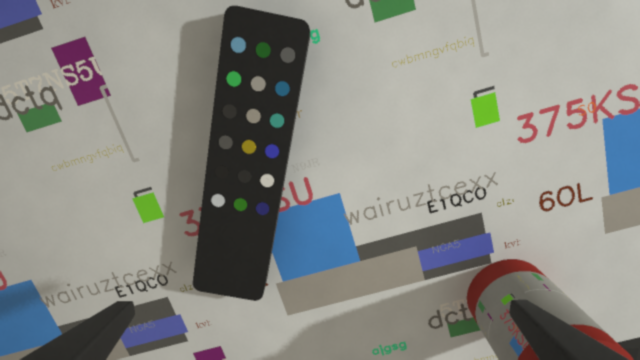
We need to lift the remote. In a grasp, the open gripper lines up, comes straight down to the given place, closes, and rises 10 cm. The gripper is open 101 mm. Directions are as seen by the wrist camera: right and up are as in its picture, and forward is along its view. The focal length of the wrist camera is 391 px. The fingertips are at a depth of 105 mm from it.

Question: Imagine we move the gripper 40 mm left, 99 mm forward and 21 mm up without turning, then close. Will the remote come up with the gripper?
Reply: No

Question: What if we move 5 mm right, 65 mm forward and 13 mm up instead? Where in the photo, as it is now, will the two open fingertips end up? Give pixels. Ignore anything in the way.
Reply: (216, 228) and (448, 227)

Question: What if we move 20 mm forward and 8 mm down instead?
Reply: (164, 313) and (479, 312)

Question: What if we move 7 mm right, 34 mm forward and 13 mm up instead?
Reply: (200, 240) and (484, 239)

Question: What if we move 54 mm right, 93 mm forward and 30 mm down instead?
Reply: (328, 306) and (528, 305)

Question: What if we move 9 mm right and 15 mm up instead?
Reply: (166, 253) and (541, 251)

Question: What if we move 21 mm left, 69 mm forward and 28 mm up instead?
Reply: (159, 194) and (386, 193)
